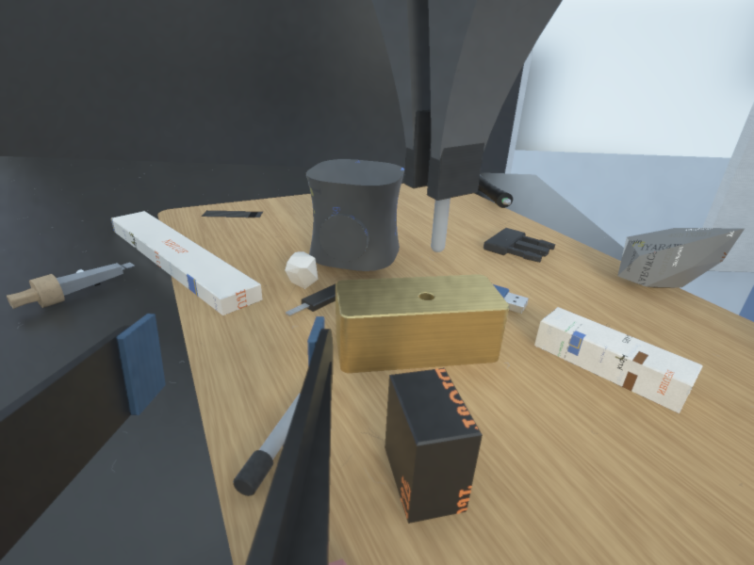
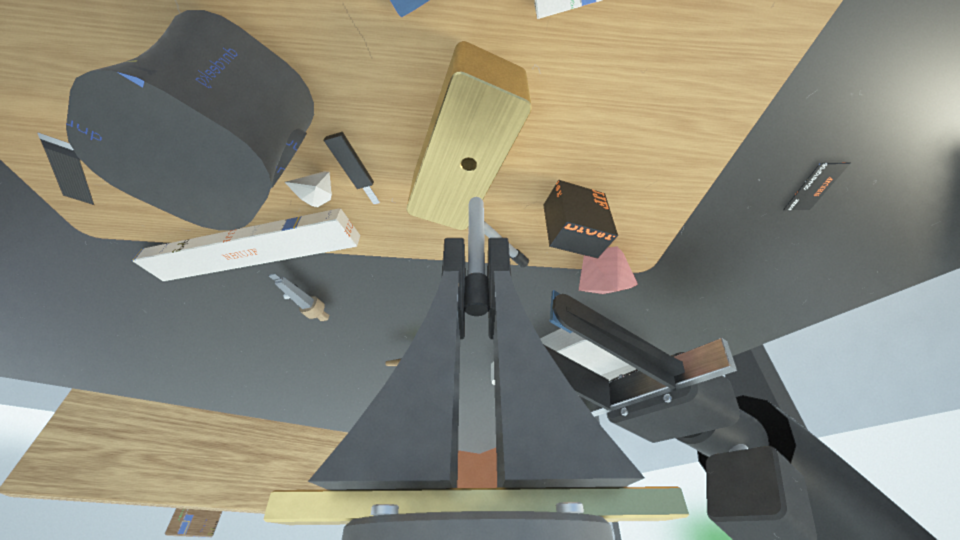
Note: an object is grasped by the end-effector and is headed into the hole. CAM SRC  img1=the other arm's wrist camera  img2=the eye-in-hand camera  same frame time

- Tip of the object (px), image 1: (437, 251)
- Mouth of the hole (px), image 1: (426, 296)
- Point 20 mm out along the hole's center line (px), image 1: (430, 257)
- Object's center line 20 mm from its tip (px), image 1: (441, 207)
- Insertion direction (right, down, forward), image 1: [-0.04, 0.88, 0.48]
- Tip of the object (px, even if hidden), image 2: (476, 199)
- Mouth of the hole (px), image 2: (468, 164)
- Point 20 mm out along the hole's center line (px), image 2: (467, 193)
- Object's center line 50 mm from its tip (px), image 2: (476, 303)
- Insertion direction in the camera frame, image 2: [0.01, -0.78, 0.63]
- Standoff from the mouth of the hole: 24.1 mm
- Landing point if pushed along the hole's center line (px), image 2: (477, 164)
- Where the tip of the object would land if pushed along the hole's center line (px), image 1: (431, 299)

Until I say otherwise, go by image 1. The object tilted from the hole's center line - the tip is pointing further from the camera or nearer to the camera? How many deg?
Further, 2°

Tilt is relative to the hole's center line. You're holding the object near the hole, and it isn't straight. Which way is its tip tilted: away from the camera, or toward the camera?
away

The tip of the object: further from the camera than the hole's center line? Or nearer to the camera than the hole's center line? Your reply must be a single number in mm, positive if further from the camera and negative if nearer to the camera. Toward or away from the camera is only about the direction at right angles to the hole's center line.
-2.8

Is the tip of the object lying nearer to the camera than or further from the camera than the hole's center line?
Nearer

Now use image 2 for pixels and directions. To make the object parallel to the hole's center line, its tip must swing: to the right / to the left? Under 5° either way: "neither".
neither

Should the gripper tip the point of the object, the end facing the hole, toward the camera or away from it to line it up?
Away from it
